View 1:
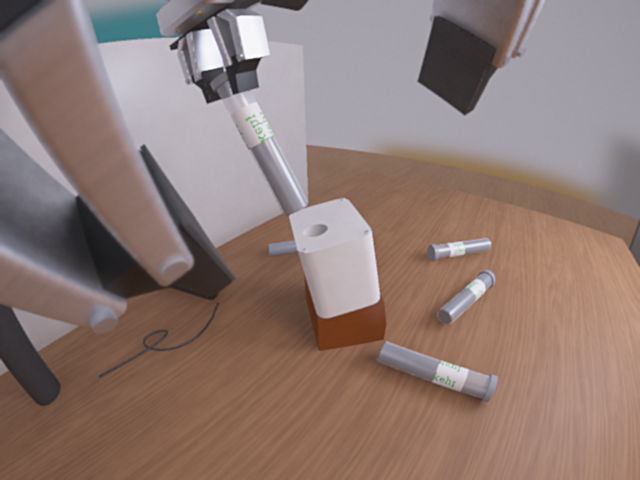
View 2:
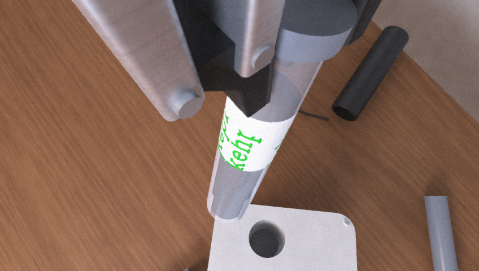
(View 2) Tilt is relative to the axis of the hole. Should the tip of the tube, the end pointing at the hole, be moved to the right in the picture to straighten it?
Yes
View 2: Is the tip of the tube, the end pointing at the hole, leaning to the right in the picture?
No
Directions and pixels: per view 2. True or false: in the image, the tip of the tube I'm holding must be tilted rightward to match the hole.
True
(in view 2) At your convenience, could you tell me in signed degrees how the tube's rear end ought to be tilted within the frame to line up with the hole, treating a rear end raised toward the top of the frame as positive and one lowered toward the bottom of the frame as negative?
-11°
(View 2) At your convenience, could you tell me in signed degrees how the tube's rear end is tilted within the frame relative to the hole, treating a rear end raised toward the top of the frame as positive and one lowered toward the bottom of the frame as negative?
+11°
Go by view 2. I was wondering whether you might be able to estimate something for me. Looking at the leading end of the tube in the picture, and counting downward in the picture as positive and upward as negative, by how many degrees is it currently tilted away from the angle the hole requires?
+11°
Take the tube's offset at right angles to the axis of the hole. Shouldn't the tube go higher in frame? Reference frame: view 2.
No
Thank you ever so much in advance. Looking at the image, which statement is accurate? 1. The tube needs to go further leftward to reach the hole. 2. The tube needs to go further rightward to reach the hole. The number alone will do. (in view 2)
2
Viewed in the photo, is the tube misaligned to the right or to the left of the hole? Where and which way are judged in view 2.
Left
